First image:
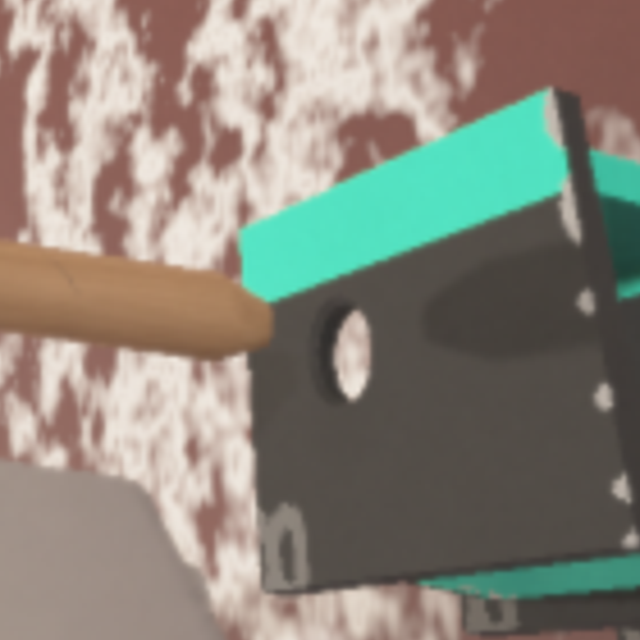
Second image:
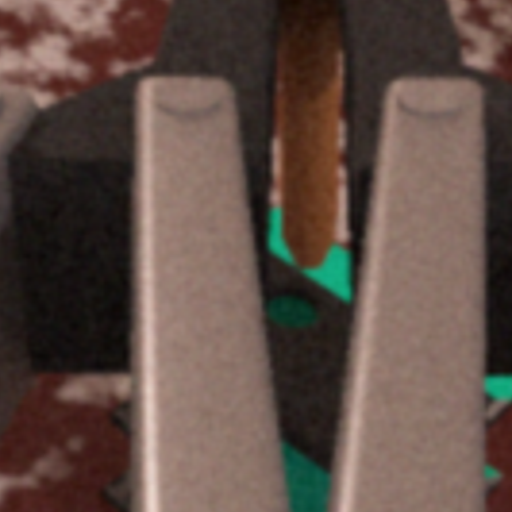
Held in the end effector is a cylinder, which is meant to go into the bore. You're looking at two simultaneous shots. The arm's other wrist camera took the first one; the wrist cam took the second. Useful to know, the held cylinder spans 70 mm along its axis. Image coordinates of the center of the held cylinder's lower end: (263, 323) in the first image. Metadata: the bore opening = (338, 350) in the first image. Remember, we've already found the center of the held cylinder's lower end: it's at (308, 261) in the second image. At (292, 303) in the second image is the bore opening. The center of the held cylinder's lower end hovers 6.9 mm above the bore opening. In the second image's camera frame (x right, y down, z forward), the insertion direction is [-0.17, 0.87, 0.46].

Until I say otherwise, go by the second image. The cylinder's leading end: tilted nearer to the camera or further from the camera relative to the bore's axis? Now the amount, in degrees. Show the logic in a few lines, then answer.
If it were straight, the cylinder would be seen about 49° from end-on
It's seen about 53° from end-on
Its rear end leans 53 - 49 = 4° further from the camera, so its leading end points nearer to the camera
Final answer: 4° nearer

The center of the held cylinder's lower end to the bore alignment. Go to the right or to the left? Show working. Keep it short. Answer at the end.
Leading end at (308, 261), bore at (292, 303)
Gap along the axis ≈ 6.9 mm
Pushed straight in, it lands at (299, 304)
Its miss has a component of 7.5 px to the right
Scale that way ≈ 8.67 px/mm
Offset = 7.5 / 8.67 = 0.9 mm
Final answer: left
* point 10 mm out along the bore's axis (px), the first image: (222, 323)
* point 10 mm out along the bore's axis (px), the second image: (305, 239)
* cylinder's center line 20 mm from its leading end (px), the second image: (309, 110)
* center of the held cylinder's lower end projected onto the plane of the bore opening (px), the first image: (343, 342)

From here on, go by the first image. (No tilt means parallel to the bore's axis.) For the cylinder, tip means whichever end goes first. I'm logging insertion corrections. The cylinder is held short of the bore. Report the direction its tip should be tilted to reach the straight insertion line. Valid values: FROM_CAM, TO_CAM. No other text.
FROM_CAM
